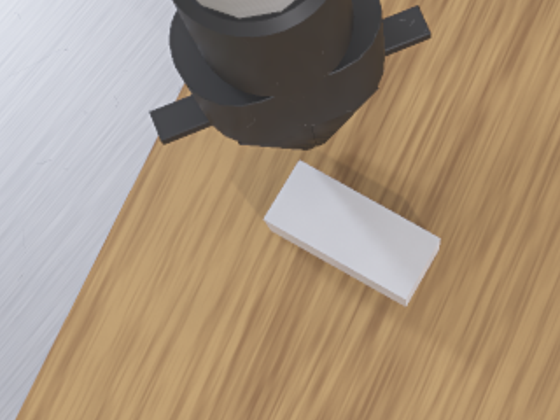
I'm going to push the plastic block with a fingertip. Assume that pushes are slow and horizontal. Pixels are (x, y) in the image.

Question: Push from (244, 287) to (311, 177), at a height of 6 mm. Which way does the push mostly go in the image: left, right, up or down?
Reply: up

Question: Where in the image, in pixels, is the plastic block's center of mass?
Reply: (353, 234)

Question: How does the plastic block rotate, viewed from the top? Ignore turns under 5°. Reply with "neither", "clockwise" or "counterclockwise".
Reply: clockwise
